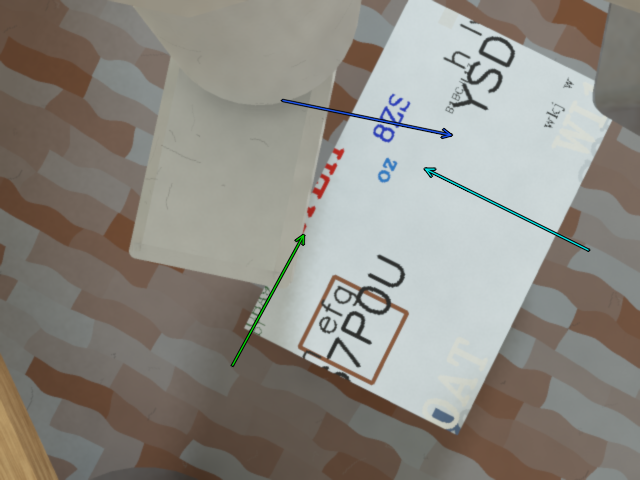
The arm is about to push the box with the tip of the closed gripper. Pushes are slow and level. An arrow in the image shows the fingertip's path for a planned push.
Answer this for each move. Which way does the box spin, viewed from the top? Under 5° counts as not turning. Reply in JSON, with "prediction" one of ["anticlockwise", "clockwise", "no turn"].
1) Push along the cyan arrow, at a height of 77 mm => {"prediction": "anticlockwise"}
